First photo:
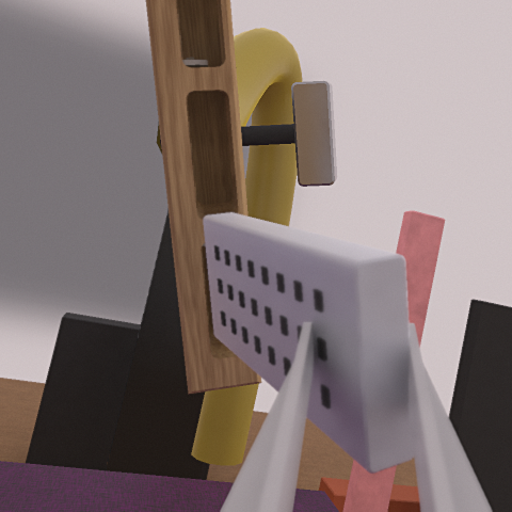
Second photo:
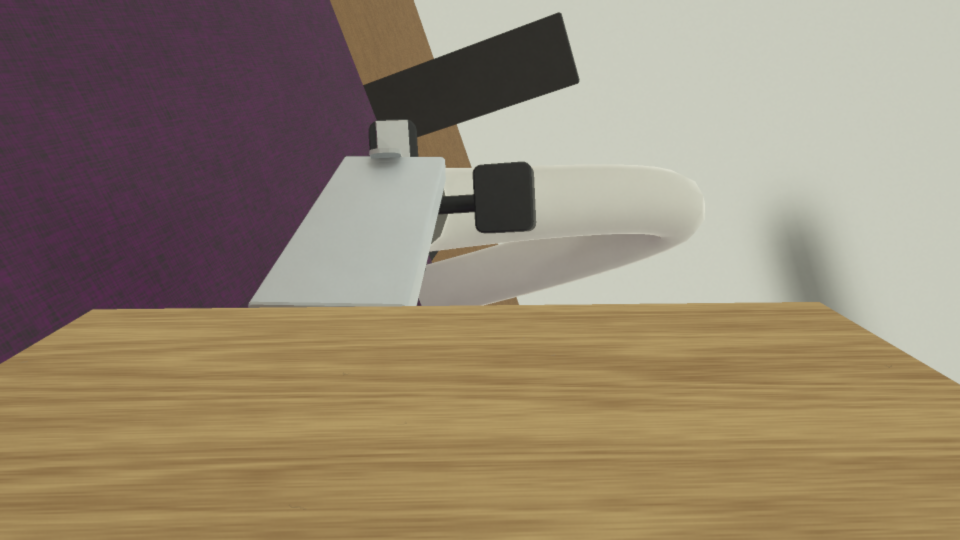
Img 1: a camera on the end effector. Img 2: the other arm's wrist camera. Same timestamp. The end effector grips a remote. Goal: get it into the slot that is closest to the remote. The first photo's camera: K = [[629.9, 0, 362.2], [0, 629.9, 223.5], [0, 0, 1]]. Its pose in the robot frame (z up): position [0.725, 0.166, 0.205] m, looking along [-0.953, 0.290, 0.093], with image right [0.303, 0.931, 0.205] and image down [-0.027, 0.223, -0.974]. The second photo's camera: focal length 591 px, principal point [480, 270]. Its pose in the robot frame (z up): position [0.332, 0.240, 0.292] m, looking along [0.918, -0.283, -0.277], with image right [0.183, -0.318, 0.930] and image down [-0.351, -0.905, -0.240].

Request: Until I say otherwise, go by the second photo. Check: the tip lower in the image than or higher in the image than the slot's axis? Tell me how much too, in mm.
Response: higher, 0.1 mm

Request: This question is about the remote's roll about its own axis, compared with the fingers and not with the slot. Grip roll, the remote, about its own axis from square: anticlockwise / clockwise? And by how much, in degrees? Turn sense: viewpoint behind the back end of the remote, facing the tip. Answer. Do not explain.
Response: anticlockwise, 5°

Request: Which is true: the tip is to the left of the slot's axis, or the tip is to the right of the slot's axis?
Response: right

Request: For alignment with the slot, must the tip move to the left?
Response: yes

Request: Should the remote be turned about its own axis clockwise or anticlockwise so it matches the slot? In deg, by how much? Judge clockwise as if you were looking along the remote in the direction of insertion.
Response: 0°

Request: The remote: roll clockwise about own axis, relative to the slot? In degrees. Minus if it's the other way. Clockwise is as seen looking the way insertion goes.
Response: 0

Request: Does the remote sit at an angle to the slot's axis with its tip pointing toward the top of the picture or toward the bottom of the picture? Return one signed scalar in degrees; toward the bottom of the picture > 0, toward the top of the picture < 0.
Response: 15

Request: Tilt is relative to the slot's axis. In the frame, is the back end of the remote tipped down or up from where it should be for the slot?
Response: up

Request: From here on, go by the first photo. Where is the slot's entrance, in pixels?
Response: [226, 299]

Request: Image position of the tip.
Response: [224, 275]

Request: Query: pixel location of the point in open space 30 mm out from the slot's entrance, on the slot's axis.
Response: [229, 324]

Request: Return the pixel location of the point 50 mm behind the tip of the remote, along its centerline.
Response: [271, 301]

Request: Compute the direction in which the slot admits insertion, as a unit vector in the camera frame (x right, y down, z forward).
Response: [-0.25, -0.19, 0.95]

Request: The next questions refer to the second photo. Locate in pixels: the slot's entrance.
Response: [256, 347]

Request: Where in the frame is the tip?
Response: [329, 321]

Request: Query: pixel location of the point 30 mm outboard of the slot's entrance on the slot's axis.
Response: [288, 307]

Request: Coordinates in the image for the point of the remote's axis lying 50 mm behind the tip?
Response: [364, 240]

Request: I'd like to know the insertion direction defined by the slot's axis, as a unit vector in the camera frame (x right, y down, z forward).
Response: [0.03, 0.29, -0.96]

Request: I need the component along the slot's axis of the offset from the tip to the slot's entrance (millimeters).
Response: 17.5 mm

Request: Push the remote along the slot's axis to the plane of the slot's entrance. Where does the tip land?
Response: [315, 345]

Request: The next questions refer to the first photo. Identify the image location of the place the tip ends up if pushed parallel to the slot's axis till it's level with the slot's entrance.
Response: [223, 263]
